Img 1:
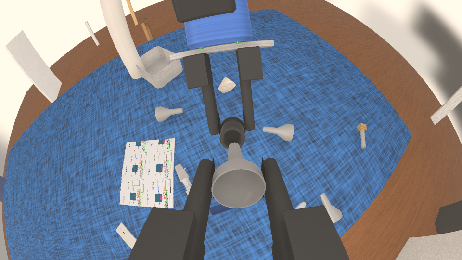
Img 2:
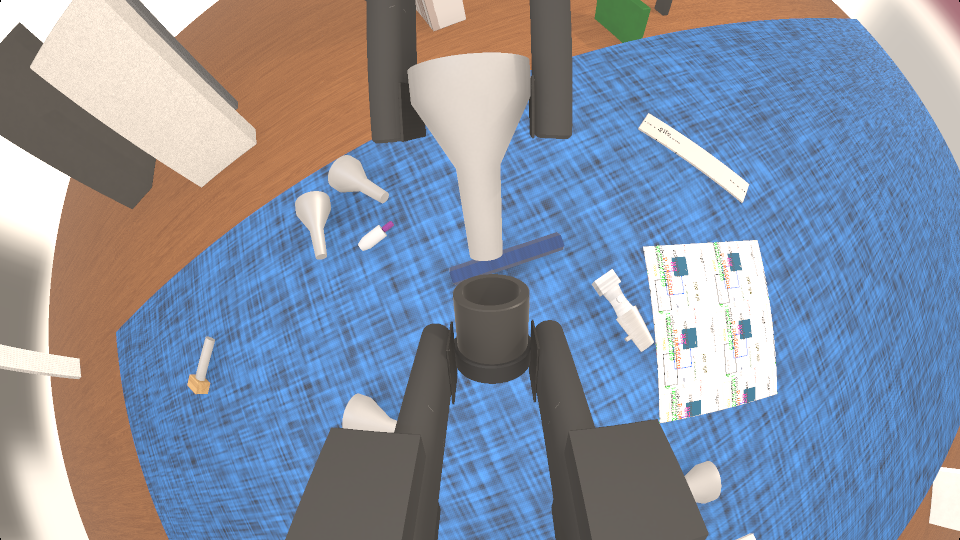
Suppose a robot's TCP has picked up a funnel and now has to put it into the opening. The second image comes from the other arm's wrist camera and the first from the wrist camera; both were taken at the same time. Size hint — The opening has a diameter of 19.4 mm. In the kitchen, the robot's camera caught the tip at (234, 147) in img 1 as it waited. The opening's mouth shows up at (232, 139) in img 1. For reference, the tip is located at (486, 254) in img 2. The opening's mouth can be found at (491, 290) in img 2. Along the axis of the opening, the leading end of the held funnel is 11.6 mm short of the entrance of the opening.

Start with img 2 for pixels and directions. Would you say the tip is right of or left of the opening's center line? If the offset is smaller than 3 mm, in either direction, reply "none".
none
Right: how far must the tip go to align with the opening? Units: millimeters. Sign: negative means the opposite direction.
1.3
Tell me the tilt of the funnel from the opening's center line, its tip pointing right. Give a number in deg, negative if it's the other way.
3
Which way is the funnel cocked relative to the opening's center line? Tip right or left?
right
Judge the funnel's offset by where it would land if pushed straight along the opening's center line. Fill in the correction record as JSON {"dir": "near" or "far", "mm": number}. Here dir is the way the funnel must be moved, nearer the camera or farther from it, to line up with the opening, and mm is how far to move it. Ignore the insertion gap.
{"dir": "near", "mm": 3.5}
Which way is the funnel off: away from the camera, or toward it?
away
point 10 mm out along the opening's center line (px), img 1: (232, 143)
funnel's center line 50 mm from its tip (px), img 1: (237, 180)
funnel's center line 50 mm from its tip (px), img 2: (471, 97)
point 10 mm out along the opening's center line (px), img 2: (490, 263)
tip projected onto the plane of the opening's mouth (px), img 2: (487, 285)
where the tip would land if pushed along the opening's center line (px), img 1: (234, 142)
